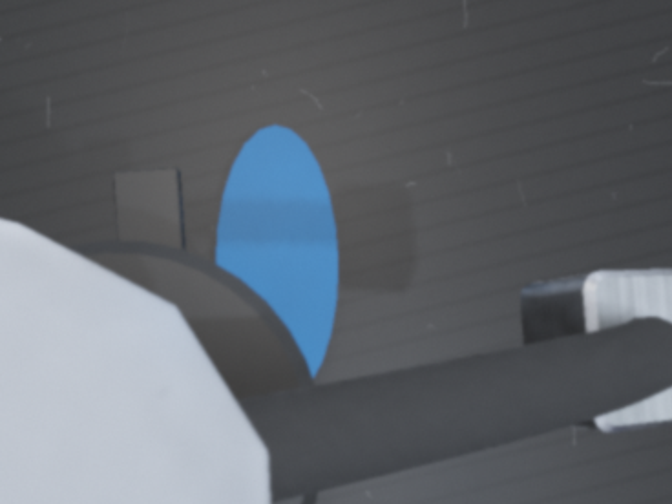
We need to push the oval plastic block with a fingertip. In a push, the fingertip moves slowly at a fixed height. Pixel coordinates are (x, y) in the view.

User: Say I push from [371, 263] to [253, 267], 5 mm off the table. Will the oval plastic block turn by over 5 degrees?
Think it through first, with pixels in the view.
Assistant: In the view, it goes mostly left.
The center of mass is at [277, 265].
The push's line passes through the center of mass.
Pushing left, through the center of mass, slides it with almost no turn.
Answer: No.
